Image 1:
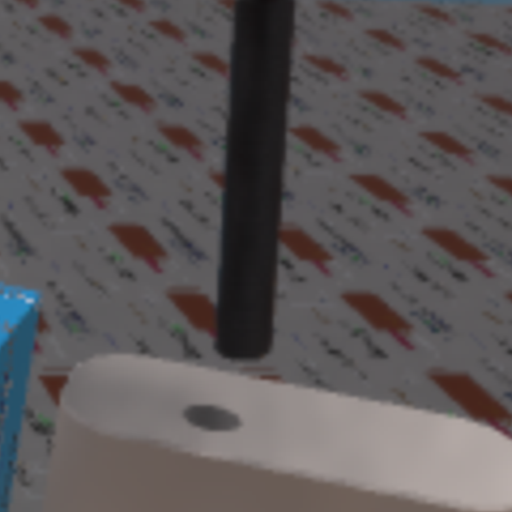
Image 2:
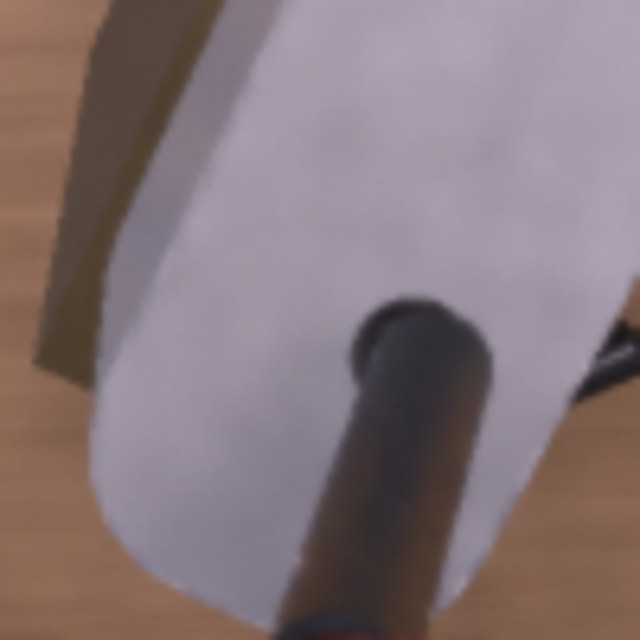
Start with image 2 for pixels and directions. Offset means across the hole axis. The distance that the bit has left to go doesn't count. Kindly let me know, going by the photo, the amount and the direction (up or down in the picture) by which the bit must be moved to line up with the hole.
Down, 1.6 mm
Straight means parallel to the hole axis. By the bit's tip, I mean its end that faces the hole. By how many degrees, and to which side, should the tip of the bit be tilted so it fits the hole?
9.9° to the left
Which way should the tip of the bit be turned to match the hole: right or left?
Left
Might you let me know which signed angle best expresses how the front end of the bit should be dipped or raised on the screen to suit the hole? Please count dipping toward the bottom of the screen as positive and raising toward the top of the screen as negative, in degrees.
+4.6°
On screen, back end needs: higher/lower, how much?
Higher, 4.6°
